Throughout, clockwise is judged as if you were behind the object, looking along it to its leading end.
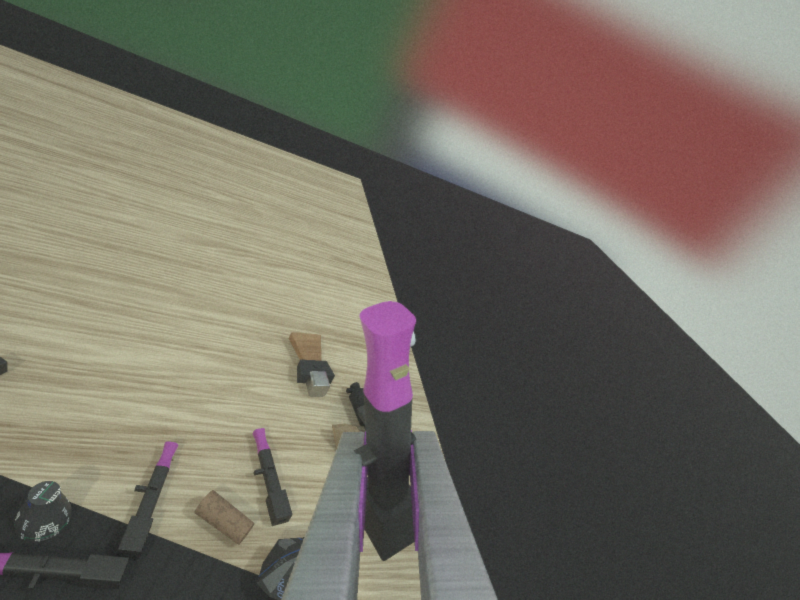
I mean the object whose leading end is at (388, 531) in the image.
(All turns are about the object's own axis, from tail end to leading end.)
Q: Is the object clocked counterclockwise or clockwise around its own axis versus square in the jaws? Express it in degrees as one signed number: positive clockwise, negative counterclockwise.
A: -30.8
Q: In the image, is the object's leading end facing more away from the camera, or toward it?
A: away
